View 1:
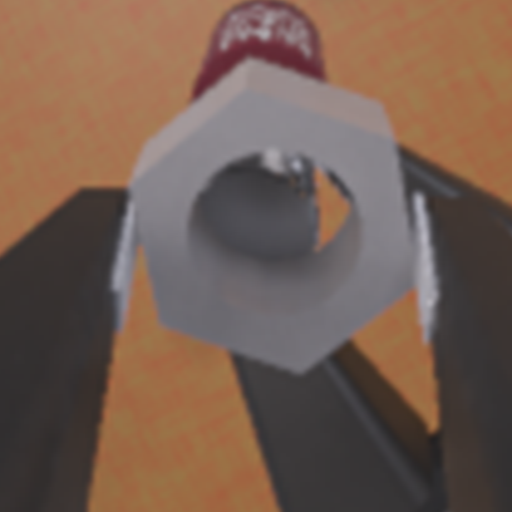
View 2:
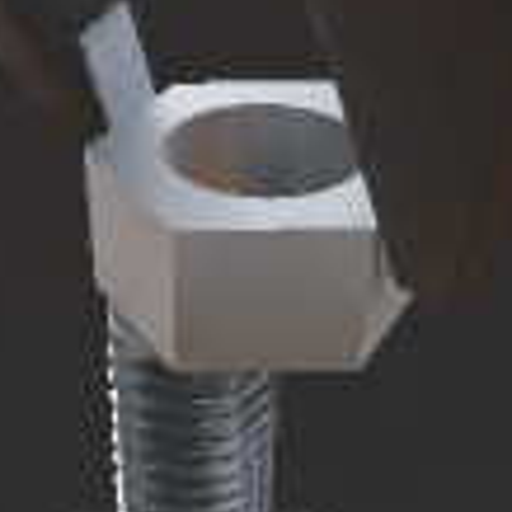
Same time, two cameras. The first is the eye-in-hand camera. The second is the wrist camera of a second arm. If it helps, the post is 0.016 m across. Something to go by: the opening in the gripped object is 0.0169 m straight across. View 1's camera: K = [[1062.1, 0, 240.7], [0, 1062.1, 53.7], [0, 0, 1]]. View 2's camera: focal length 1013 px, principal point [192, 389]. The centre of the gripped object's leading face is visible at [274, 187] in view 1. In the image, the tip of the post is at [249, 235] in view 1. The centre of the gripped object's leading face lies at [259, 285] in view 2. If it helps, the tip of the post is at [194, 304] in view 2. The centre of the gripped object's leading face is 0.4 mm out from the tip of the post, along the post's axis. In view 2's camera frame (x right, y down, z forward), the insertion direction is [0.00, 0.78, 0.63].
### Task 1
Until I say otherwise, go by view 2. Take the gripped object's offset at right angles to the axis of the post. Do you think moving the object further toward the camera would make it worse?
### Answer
No

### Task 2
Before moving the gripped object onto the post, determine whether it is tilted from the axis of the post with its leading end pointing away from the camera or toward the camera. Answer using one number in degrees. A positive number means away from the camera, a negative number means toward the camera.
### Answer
1.0

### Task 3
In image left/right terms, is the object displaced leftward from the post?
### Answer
No

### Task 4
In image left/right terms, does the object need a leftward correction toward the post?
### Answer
Yes

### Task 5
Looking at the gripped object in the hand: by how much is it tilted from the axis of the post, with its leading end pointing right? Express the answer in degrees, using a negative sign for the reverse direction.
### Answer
0.4

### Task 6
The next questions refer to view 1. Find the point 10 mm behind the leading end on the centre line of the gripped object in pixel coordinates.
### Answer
[274, 221]

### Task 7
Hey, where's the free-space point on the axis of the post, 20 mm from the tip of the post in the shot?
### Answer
[242, 315]

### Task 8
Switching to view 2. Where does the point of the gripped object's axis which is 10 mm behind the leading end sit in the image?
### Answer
[263, 186]

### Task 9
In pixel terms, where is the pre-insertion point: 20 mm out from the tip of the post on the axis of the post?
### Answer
[194, 88]

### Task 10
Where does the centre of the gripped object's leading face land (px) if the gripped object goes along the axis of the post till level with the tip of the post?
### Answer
[258, 289]

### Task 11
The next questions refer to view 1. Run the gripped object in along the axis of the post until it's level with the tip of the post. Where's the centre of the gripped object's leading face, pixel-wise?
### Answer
[275, 186]

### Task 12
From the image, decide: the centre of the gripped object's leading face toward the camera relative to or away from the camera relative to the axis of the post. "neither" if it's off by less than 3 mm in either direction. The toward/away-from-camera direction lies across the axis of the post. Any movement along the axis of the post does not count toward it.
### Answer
Toward
